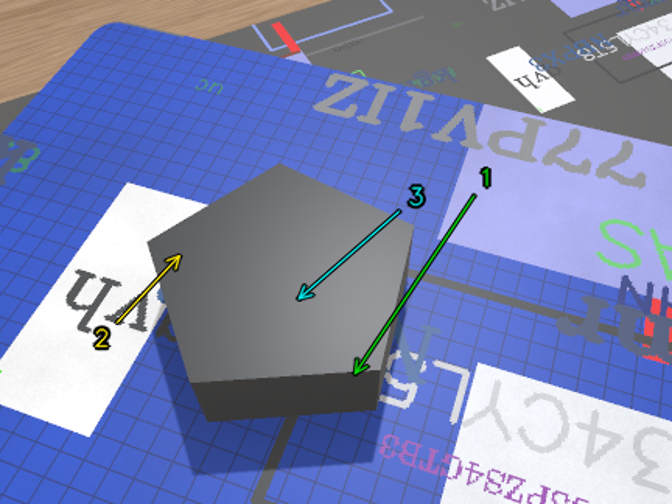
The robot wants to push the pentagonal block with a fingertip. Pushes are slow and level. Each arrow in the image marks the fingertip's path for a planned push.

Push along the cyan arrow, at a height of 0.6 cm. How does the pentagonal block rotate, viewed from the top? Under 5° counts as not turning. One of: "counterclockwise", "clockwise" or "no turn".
no turn
